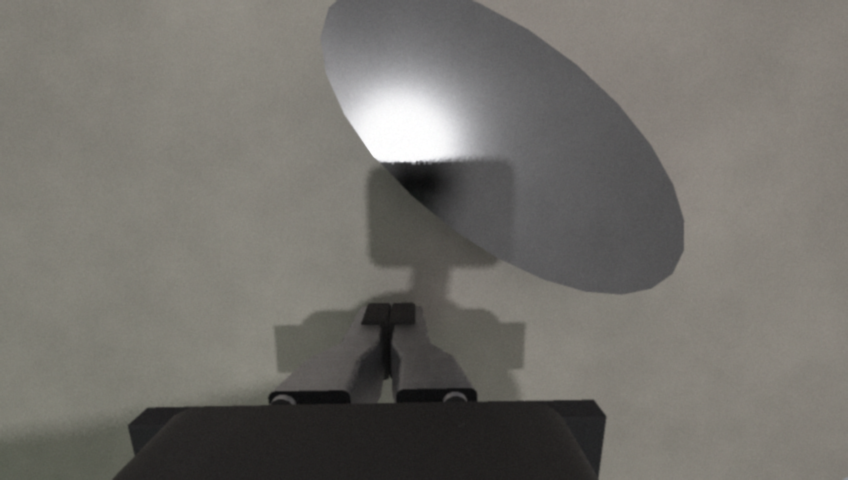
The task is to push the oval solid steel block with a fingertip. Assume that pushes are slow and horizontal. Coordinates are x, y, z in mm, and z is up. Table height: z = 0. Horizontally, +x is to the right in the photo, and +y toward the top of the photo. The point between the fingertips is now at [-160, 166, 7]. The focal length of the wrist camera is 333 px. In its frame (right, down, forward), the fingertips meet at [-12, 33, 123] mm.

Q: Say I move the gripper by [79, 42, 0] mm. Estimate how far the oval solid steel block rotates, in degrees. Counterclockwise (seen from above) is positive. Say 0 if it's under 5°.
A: 32

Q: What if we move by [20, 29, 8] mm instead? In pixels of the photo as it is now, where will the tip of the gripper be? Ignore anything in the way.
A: [448, 257]

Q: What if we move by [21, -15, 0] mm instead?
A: [448, 365]

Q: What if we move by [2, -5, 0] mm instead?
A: [396, 342]

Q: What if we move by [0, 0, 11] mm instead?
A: [389, 343]
